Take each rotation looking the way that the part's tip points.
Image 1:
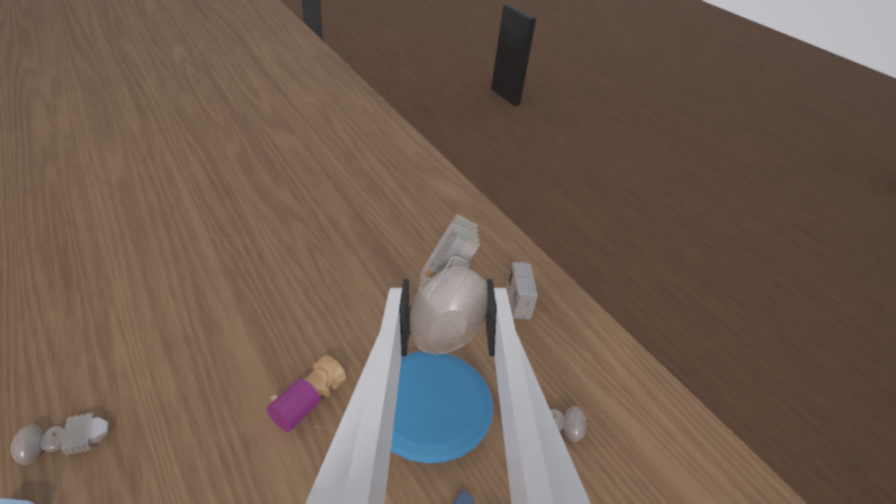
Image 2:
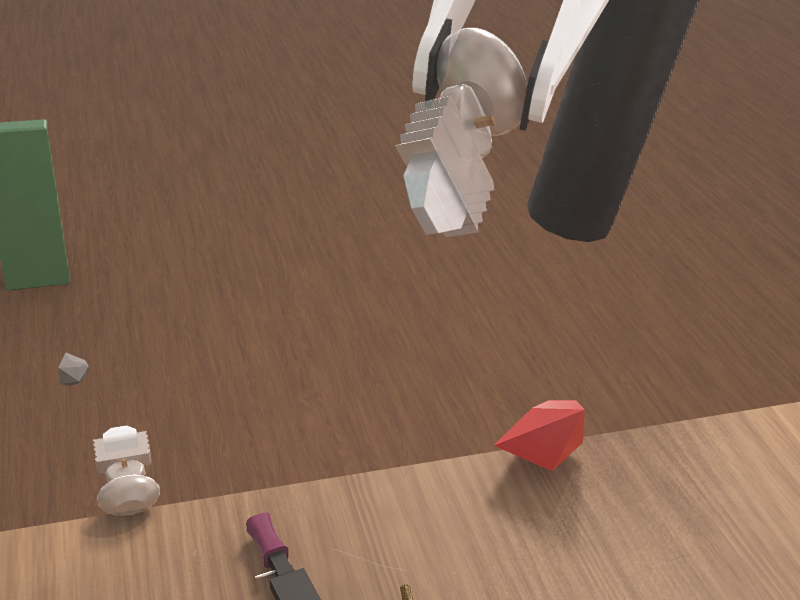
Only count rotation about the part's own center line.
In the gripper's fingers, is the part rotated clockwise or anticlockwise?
clockwise
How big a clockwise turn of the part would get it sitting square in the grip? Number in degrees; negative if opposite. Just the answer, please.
-30
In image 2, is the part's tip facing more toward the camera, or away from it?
toward
